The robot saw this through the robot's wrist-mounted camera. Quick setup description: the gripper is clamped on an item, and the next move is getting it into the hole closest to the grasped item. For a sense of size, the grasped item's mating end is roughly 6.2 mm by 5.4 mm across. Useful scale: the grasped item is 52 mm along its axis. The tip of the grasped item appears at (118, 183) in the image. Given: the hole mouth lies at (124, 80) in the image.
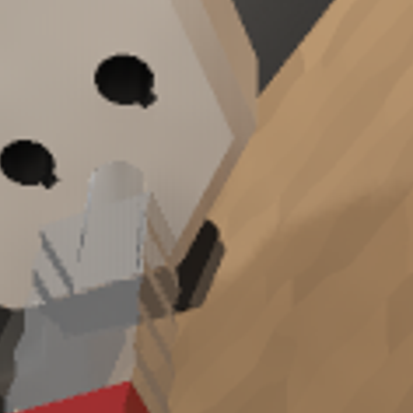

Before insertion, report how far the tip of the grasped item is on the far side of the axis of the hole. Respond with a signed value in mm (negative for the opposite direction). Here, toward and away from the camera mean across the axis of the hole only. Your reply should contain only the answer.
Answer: +3.9

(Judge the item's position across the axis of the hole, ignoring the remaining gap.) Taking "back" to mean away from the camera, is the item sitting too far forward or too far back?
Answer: too far back

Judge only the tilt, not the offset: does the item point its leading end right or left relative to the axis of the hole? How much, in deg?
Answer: 0°

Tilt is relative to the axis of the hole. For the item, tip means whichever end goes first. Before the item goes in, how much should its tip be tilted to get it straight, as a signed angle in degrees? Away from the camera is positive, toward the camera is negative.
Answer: -2°

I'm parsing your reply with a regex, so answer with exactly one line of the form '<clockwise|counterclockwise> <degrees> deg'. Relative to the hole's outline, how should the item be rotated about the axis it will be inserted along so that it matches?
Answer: counterclockwise 22 deg

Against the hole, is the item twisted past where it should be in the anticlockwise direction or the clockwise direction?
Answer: clockwise
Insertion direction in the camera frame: [0.05, -0.64, 0.77]
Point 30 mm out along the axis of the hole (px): (97, 277)
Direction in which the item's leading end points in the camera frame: [0.04, -0.61, 0.79]
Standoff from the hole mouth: 11.8 mm
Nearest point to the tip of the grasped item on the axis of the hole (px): (115, 148)
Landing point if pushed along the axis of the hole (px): (127, 113)
